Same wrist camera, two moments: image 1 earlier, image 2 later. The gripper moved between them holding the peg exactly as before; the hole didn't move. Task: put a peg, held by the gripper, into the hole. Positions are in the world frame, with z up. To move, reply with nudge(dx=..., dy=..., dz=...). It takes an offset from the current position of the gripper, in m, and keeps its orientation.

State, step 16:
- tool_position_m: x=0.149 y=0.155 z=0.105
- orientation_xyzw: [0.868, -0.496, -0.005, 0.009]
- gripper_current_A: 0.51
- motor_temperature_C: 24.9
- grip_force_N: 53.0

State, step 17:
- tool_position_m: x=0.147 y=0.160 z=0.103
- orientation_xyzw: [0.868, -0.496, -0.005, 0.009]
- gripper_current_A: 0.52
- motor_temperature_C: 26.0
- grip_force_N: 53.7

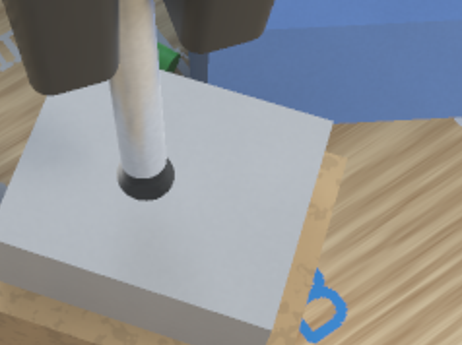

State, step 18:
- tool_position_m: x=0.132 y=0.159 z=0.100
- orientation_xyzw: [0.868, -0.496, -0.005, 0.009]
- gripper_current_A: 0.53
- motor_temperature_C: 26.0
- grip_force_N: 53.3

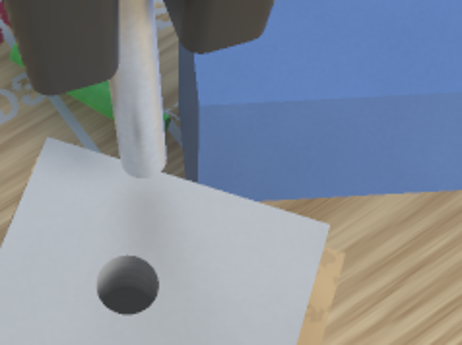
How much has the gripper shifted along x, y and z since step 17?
x=-0.015 y=-0.001 z=-0.003
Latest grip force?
53.3 N
